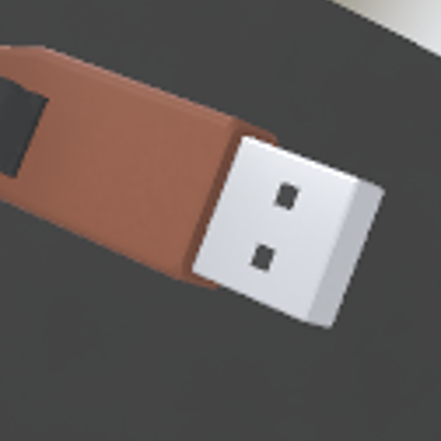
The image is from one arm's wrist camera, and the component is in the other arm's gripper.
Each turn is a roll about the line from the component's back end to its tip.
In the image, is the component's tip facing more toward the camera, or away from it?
toward
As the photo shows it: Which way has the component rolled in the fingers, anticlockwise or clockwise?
anticlockwise
